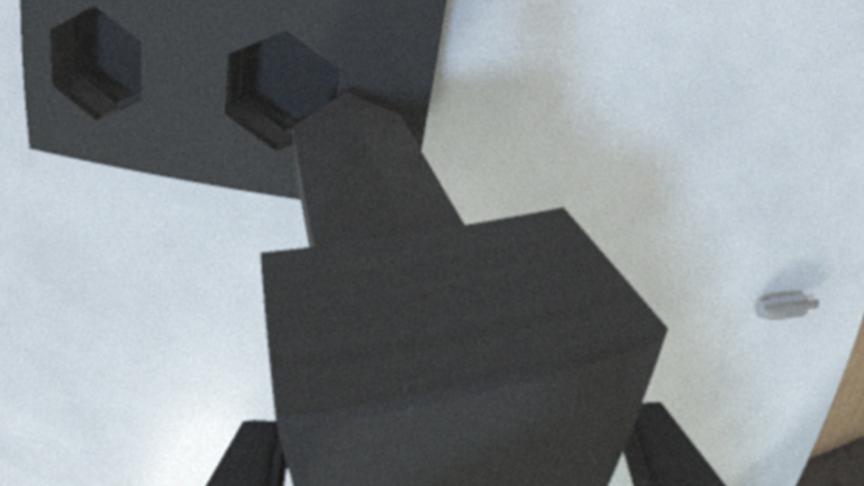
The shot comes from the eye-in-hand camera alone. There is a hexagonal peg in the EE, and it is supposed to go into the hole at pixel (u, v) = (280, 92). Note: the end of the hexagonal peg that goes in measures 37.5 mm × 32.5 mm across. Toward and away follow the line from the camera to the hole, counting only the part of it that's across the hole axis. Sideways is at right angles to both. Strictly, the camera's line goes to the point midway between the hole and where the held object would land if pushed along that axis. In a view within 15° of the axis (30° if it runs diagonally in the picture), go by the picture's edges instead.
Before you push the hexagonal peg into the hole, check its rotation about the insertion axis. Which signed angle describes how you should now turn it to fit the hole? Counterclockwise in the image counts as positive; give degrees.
-9°
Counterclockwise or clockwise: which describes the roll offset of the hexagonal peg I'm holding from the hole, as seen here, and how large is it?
Counterclockwise, 9°.
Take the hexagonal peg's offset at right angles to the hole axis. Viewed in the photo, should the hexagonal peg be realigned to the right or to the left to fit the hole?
Left
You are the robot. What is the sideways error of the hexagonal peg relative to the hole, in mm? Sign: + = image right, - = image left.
+25.3 mm
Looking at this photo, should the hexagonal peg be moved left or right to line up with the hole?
It should be moved left.
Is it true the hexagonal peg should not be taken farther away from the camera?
Yes
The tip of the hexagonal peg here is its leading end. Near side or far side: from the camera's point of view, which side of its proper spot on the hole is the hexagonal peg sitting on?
Far side
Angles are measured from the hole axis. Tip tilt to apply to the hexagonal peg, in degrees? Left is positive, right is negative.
-14°
